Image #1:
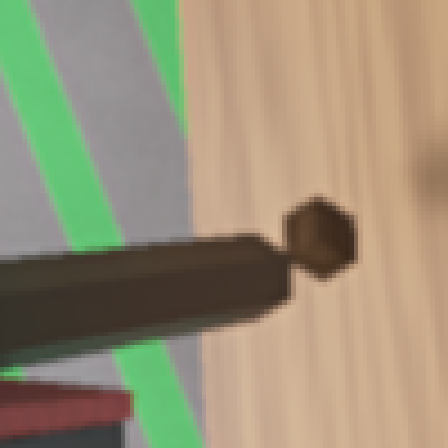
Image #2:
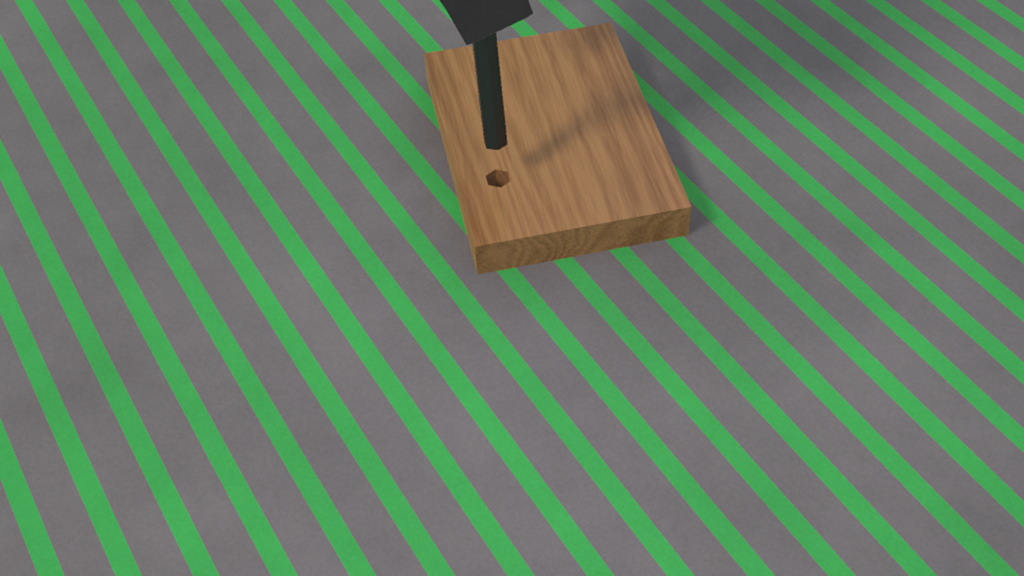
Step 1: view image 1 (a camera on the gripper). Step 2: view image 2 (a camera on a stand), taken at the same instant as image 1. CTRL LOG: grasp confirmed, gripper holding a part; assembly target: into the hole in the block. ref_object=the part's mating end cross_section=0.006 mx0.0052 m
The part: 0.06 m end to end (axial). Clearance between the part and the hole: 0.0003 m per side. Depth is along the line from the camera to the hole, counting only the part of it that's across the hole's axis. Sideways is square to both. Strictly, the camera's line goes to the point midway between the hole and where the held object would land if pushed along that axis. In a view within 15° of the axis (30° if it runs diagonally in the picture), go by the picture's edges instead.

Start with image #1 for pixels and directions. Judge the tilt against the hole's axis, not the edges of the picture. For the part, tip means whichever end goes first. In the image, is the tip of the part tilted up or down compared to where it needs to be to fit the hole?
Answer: down
